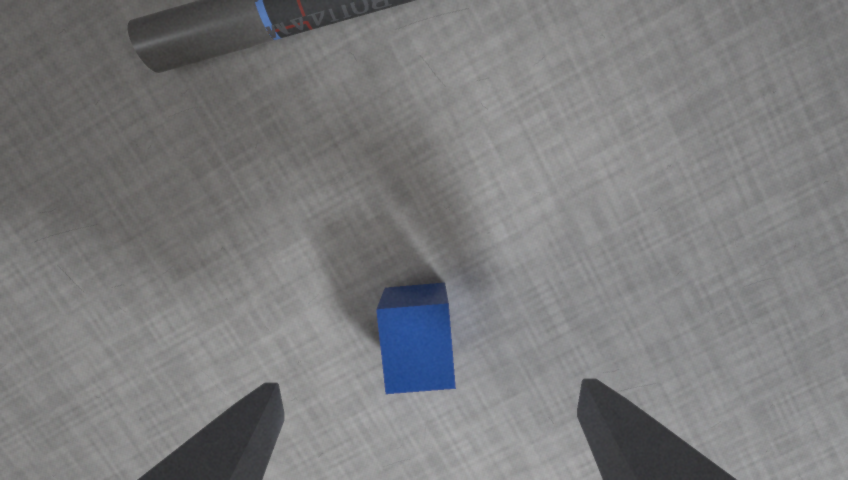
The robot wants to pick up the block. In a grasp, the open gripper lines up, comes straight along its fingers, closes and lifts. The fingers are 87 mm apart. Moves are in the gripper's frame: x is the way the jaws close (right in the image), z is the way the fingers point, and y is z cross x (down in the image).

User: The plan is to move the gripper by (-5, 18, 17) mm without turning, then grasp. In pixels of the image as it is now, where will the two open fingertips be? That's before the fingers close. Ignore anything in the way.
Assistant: (290, 402) and (541, 399)

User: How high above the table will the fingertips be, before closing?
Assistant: 14 mm

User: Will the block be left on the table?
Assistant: Yes.

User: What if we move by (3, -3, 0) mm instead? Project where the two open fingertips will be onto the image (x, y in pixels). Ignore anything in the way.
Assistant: (291, 391) and (590, 388)

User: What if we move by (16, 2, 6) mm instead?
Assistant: (339, 390) and (622, 387)
